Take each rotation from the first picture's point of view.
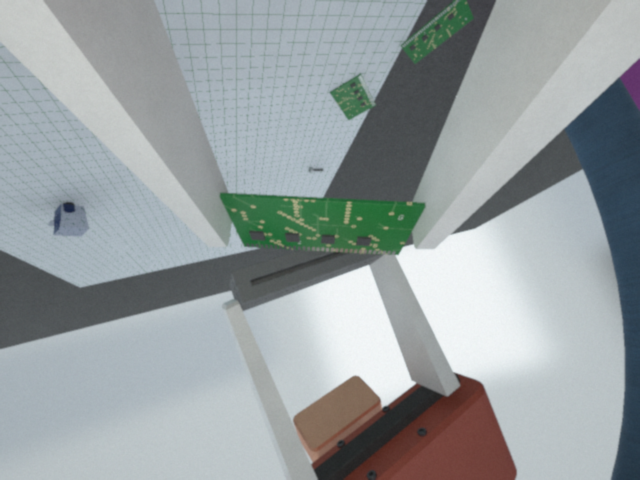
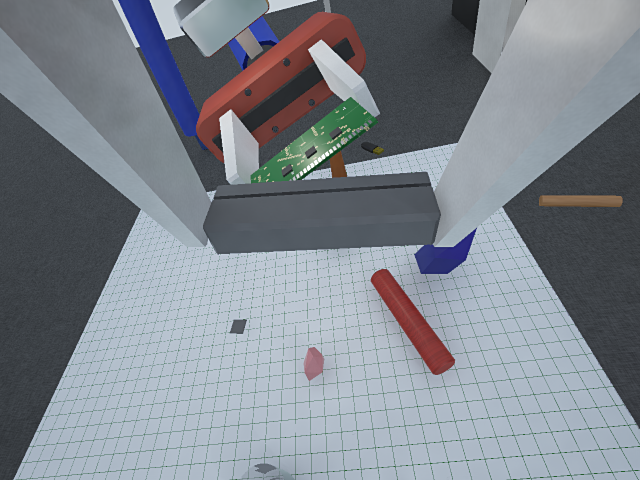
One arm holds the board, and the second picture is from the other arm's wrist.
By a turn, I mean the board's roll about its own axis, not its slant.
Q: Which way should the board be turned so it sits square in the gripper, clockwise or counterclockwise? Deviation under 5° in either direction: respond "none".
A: none
